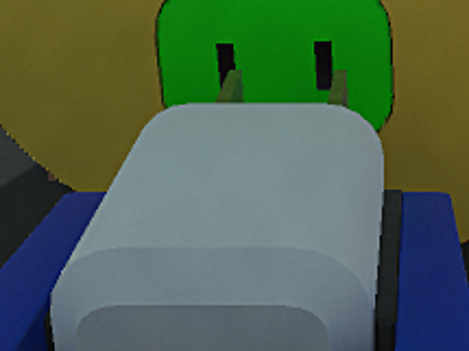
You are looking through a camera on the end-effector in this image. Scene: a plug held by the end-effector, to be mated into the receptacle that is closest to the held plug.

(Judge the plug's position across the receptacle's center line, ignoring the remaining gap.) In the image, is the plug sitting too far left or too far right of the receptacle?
Right
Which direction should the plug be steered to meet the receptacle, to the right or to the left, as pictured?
It should be steered to the left.
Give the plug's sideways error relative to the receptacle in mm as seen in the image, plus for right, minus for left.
+3 mm
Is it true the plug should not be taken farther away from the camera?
No
